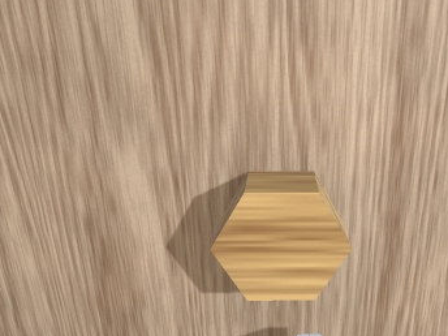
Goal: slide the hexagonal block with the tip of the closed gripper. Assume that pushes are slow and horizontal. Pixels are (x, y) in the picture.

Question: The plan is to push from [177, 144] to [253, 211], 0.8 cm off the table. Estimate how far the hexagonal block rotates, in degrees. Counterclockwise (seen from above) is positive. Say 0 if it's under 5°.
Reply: 0
